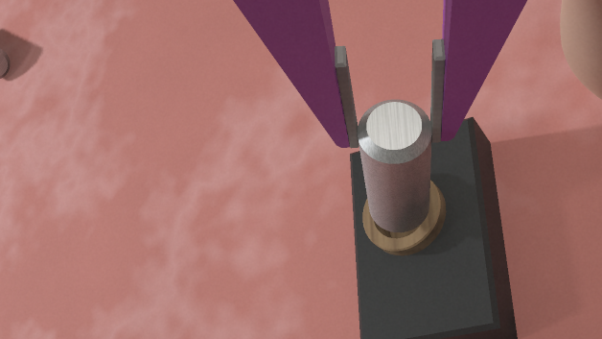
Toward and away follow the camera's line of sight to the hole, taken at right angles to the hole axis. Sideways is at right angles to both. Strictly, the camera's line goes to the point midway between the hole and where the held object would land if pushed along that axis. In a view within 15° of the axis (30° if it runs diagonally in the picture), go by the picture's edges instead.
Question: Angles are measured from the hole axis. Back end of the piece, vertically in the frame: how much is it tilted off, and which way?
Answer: 18°, up
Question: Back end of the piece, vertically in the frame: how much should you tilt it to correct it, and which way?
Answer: 18°, down
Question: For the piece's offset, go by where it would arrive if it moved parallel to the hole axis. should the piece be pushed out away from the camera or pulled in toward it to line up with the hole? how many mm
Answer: pushed out away from the camera, 1.0 mm
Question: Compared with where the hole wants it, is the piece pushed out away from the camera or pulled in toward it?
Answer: Pulled in
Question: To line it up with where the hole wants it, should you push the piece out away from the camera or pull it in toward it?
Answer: Push out
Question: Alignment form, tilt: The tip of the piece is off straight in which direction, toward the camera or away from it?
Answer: The tip is off straight by 14° away from the camera.
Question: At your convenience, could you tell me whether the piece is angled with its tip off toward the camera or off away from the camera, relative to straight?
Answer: Away
